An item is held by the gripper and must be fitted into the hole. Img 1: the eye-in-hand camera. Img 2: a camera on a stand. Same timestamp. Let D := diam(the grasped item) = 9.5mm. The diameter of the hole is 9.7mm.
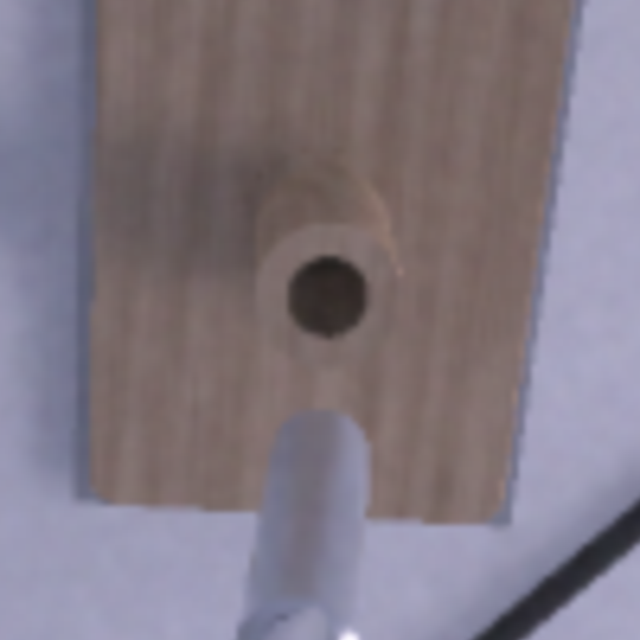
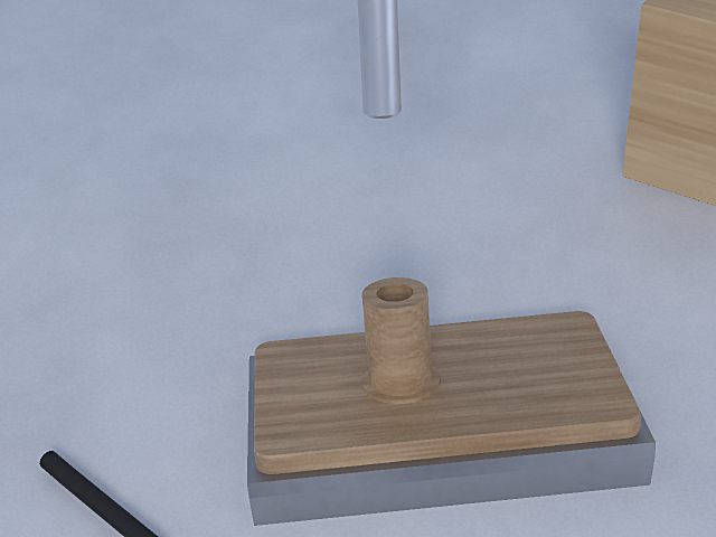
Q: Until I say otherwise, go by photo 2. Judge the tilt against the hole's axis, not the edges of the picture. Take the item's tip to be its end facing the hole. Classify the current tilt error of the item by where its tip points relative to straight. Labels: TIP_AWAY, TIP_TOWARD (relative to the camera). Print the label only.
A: TIP_TOWARD

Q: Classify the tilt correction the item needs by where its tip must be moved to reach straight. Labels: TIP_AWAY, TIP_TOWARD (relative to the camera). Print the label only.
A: TIP_AWAY

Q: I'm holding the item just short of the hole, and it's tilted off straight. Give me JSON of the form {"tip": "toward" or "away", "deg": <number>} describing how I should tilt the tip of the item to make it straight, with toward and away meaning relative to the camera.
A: {"tip": "away", "deg": 4.3}

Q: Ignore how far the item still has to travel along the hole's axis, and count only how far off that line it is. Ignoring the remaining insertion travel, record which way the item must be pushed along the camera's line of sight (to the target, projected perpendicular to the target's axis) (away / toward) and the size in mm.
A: Toward, 2.2 mm

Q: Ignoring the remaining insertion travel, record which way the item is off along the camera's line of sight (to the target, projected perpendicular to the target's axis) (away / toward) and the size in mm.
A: Away, 2.2 mm
